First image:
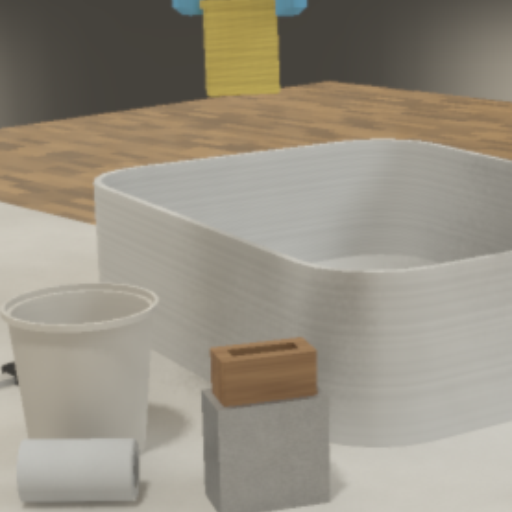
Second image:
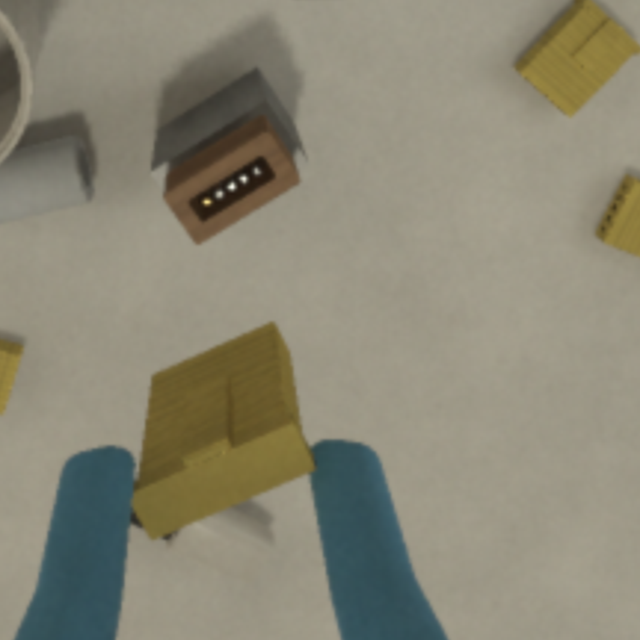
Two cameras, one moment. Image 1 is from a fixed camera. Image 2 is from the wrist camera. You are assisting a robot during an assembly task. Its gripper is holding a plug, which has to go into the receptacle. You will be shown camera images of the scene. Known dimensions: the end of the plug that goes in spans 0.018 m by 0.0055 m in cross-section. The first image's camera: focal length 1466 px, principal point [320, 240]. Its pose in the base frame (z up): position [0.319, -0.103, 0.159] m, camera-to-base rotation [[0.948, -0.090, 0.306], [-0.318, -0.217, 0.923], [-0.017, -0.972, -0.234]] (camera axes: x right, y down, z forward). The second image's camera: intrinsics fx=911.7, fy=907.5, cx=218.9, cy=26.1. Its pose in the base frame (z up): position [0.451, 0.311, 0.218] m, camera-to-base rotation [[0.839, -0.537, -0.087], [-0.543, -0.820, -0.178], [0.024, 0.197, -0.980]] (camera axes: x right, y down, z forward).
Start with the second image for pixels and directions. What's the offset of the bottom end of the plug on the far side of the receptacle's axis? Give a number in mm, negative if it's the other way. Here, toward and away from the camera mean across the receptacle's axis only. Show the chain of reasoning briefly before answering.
The second image: leading end at [221, 364], receptacle at [231, 189]
The first image: leading end at [243, 94], receptacle at [263, 349]
Let g be the gap along the axis, d the offset away from the second image's camera, and s the offset to the right in the second image
s ≈ -3.8 mm
In the second image it looks 22.5 mm out along the axis: 0.37 g + 0.93 d + 0.03 s = 22.5
In the first image it looks 64.6 mm out along the axis: 0.95 g - 0.3 d - 0.07 s = 64.6
Solving: g = 67.0 mm, d = -2.3 mm
Answer: -2.3
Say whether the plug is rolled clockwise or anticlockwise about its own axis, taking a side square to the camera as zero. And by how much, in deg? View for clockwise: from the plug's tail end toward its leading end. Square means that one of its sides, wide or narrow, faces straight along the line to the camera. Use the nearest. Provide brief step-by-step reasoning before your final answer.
Across its leading end, its midline runs from [159, 391] to [283, 336]
Square to the camera, that would run from [152, 364] to [289, 364]
So it's rolled about 25° anticlockwise
Answer: 25 degrees anticlockwise
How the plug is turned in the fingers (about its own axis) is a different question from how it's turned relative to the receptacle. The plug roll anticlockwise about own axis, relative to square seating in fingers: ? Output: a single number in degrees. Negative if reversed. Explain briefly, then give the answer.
Across its leading end, its midline runs from [159, 391] to [283, 336]
Square in the fingers, that would run from [152, 365] to [289, 363]
So it's rolled about 25° anticlockwise
Answer: 25
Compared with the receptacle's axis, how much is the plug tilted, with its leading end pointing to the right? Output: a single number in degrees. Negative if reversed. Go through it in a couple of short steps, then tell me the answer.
Leading end at [221, 364]
20 mm back along its center line: [221, 459]
If it were straight, that would be at [225, 466]
The difference has a component of 4.1 px to the left
At about 9.1 px/mm, that's 4.1 / 9.1 = 0.5 mm
Its tail end leans asin(0.5 / 20) = 1° that way, so its leading end points to the right
Answer: 1
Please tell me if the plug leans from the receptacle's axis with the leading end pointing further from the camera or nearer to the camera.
further
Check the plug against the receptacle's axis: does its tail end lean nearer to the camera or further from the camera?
nearer
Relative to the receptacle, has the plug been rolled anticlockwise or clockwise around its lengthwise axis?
clockwise
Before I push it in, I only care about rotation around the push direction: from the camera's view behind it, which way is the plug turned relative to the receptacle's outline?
Clockwise
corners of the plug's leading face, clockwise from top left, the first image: [206, 95], [276, 91], [280, 93], [209, 96]
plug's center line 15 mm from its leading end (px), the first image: [240, 34]
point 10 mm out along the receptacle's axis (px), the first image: [262, 312]
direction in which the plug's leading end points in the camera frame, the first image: [0.03, 0.98, 0.19]
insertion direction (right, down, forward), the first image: [0.02, 0.97, 0.23]
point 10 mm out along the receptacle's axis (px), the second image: [233, 208]
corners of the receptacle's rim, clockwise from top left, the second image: [186, 201], [262, 154], [277, 177], [202, 223]
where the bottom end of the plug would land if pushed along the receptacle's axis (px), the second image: [212, 180]
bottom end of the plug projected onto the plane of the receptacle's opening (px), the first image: [250, 346]
